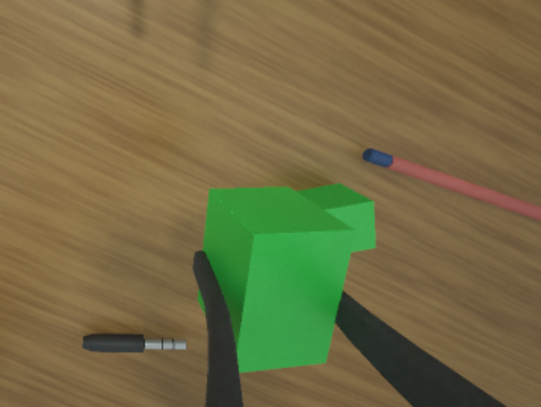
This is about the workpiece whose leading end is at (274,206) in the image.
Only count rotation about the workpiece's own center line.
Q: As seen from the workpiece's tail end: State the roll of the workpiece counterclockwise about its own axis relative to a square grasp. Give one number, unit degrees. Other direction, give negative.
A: -8
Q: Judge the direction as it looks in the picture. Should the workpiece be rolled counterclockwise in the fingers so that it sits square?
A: No
